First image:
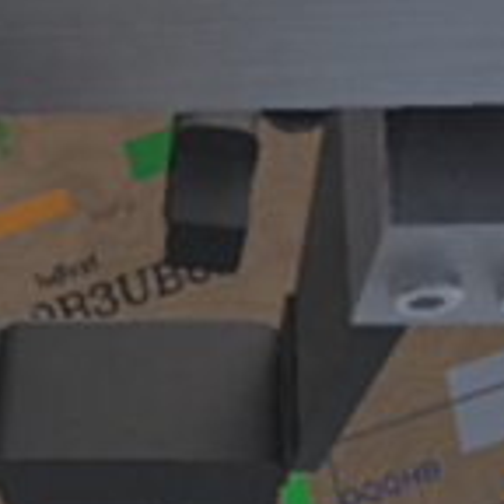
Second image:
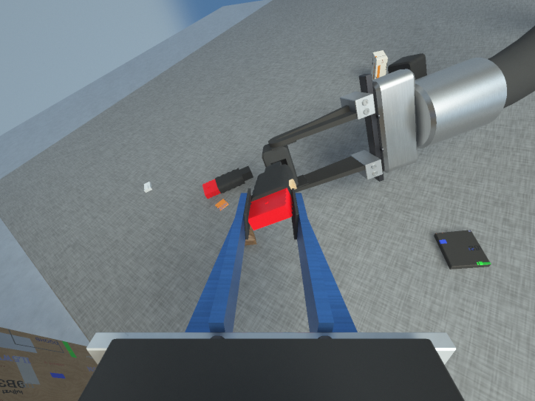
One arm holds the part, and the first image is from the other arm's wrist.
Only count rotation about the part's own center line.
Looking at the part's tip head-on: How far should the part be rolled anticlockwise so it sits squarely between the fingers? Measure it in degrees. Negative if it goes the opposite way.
+25
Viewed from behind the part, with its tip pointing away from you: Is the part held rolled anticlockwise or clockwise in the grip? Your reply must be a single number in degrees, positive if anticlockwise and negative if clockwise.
+25
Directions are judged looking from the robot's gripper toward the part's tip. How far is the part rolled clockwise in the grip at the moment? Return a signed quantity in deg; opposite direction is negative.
-25
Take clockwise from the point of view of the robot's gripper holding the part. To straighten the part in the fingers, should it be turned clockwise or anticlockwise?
Clockwise
